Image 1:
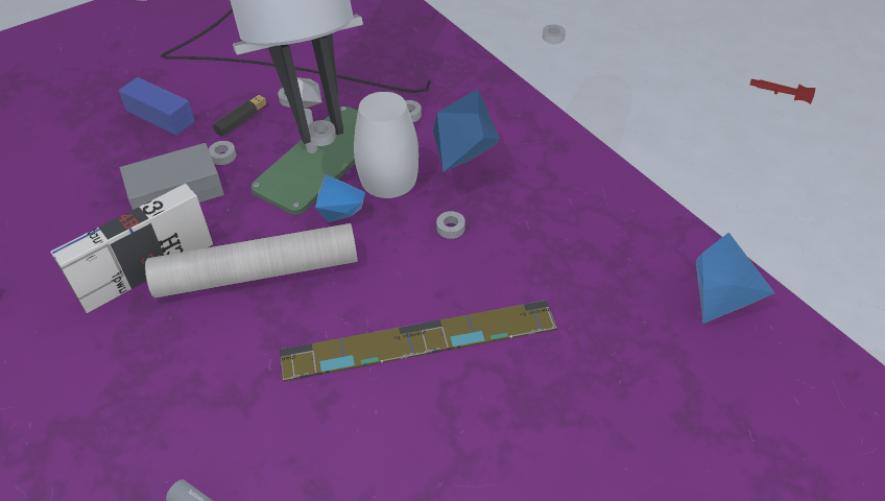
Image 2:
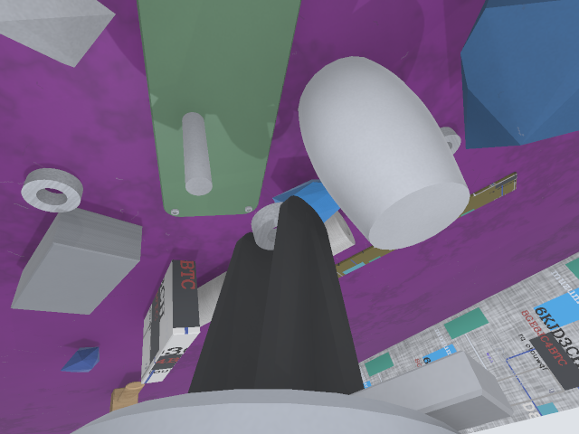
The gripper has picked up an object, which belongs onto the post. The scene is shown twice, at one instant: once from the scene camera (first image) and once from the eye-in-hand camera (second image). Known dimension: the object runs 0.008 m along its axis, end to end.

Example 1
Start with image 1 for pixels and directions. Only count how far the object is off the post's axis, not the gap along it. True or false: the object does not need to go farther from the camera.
False
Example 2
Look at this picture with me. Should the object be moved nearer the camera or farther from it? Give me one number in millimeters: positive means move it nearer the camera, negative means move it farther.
-33.7 mm
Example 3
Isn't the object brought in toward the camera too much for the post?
Yes
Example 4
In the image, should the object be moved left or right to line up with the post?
Left
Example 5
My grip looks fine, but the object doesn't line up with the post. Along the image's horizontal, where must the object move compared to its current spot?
To the left of it.
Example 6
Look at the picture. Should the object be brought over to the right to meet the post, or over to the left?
left
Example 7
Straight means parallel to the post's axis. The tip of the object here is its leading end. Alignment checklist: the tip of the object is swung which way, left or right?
left
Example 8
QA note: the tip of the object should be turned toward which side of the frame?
Right
